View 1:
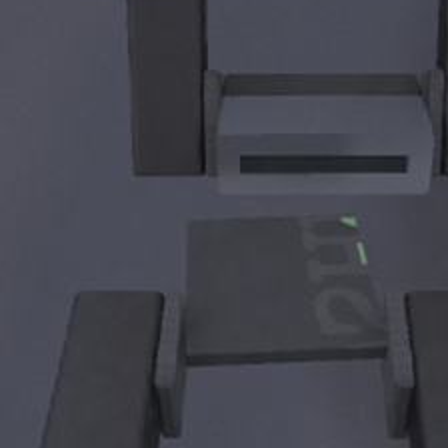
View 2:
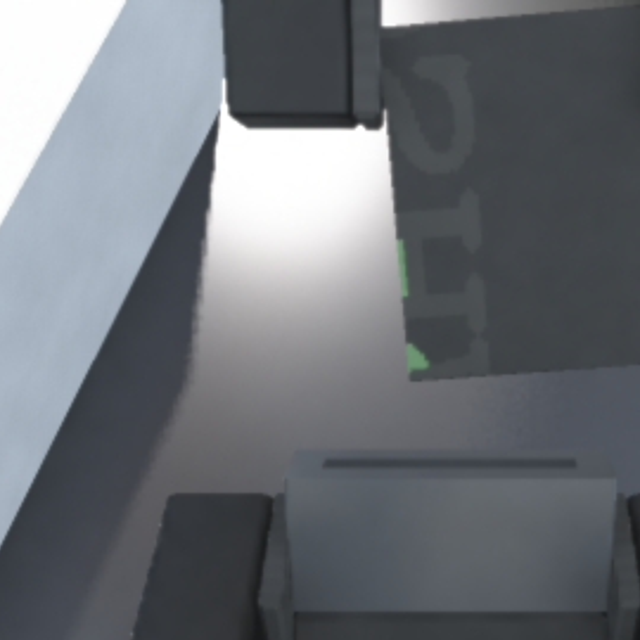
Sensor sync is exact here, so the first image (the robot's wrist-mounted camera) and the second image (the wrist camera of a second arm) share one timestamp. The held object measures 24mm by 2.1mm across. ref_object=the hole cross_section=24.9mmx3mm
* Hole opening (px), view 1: x=324, y=164
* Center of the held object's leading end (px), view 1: x=270, y=222
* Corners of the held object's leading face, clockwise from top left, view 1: x=187, y=219, x=353, y=213, x=352, y=225, x=188, y=232
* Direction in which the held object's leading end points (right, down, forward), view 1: [-0.06, -0.61, 0.79]
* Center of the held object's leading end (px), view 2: x=529, y=370
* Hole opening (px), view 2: x=450, y=463
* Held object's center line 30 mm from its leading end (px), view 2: x=513, y=40
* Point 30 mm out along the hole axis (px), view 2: x=450, y=136
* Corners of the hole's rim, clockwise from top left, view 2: x=325, y=458, x=575, y=458, x=578, y=467, x=322, y=467
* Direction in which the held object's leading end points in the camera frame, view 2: [0.08, 0.92, 0.39]
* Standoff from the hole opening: 8.0 mm
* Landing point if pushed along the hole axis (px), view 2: x=527, y=447
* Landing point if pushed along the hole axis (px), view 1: x=271, y=196
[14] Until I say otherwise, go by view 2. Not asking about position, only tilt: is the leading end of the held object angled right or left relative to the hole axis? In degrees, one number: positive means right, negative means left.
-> 4
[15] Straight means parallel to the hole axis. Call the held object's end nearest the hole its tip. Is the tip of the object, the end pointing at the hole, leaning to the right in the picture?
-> Yes
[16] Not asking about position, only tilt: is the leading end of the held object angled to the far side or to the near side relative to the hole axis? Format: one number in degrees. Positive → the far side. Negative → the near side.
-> 1
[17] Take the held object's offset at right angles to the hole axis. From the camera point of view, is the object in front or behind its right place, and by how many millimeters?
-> Behind, 5.6 mm
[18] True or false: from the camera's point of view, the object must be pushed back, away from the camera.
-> False
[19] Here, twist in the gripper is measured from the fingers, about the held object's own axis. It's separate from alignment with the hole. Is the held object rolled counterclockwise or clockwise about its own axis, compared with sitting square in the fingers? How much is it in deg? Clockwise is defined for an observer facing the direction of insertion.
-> 0°
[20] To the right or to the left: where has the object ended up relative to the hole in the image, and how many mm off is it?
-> To the right, 7.7 mm
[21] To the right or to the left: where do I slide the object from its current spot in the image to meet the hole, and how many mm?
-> To the left, 7.7 mm
